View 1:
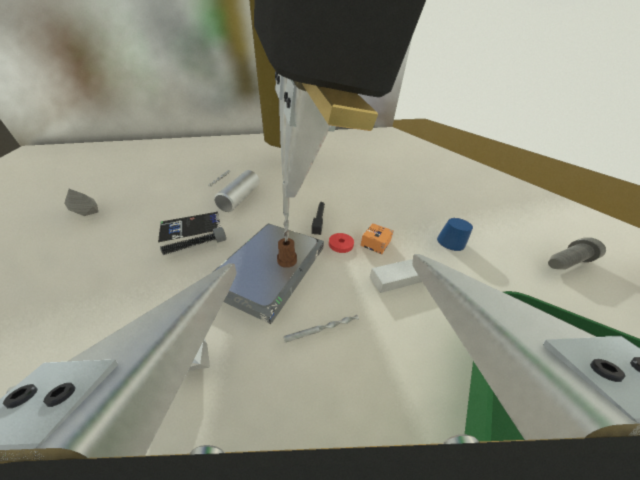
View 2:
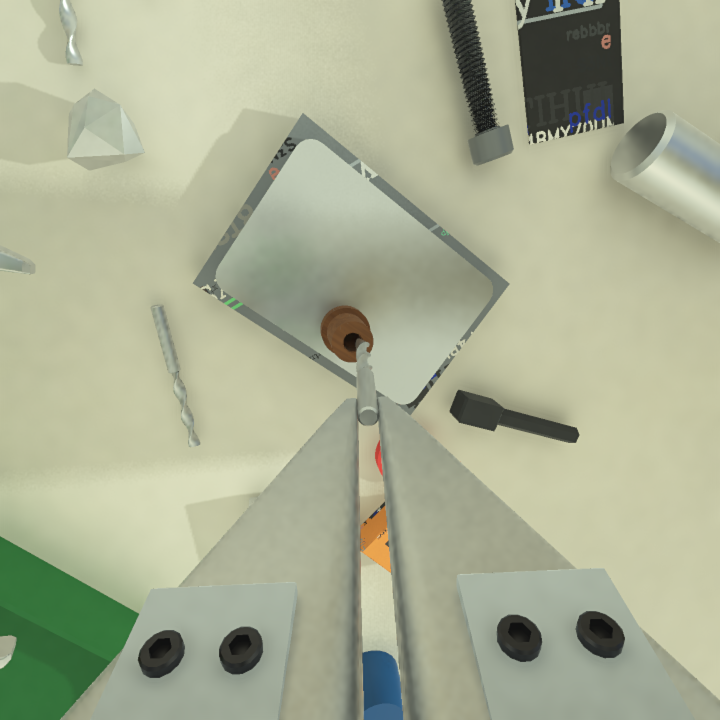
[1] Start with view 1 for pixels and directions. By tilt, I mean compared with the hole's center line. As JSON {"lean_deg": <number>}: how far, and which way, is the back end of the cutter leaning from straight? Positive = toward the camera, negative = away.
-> {"lean_deg": 9}

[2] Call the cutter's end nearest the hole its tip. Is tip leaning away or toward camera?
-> away

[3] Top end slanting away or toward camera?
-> toward

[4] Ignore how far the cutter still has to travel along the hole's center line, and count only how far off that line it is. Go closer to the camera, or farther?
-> Closer.

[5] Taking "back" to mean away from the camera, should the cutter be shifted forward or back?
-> forward

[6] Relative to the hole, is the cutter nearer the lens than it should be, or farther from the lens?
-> Farther

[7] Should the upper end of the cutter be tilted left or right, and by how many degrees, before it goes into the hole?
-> Left, 2 degrees
